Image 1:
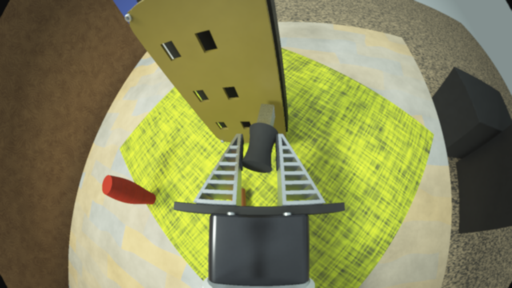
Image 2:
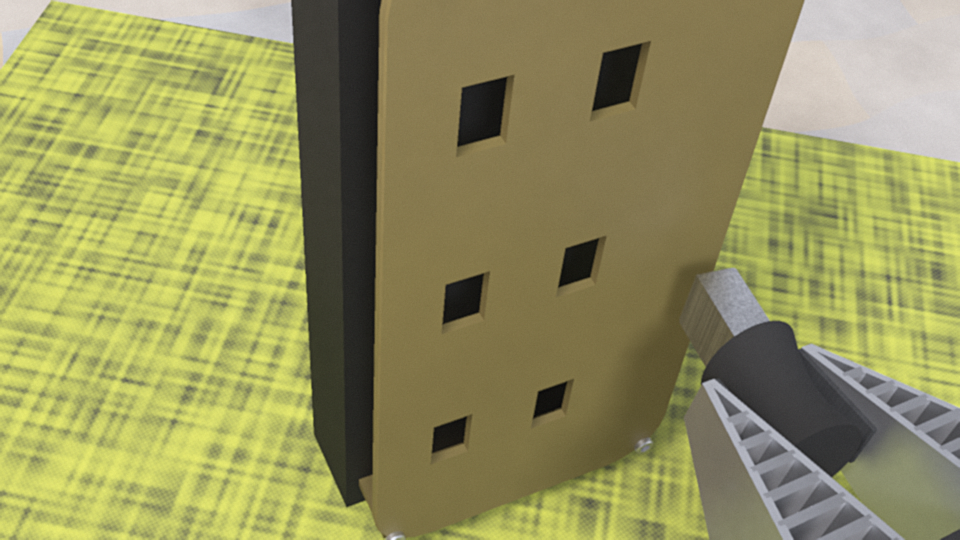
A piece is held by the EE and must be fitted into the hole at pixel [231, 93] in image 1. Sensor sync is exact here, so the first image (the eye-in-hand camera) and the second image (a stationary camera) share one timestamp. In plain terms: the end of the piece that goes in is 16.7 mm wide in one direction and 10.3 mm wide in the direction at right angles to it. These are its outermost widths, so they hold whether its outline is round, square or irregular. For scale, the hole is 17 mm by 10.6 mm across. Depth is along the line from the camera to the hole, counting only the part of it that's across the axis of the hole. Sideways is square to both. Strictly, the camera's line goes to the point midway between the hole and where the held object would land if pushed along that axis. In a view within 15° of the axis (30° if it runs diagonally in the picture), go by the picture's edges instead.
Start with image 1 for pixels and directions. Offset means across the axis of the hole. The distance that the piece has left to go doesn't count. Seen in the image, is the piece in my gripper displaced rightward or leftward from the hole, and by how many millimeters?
Rightward, 33 mm
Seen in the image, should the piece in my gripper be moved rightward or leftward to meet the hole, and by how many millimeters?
Leftward, 33 mm
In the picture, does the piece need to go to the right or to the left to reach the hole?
It needs to go to the left.
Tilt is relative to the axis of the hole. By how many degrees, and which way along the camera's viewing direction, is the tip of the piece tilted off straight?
1.8° toward the camera
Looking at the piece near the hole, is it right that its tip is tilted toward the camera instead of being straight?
Yes
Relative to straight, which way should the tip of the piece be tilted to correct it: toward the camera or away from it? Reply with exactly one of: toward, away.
away
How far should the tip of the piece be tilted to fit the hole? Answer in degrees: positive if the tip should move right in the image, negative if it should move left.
-5.4°
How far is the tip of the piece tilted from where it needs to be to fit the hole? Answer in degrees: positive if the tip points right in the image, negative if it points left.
+5.4°
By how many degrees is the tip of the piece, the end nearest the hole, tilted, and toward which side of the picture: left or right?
5.4° to the right
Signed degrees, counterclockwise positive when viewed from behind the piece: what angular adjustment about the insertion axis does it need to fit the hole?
+3.1
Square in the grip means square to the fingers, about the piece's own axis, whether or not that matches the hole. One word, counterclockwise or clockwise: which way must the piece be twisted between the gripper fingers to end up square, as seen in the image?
clockwise
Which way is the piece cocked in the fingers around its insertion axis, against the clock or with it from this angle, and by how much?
Against the clock, 7.6°
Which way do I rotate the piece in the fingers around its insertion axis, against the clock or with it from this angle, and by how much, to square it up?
With the clock, 7.6°
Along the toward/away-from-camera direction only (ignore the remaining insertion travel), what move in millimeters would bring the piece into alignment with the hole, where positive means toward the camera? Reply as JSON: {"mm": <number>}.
{"mm": 1}
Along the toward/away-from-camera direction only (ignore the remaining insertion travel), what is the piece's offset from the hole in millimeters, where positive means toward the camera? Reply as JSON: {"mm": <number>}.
{"mm": -1}
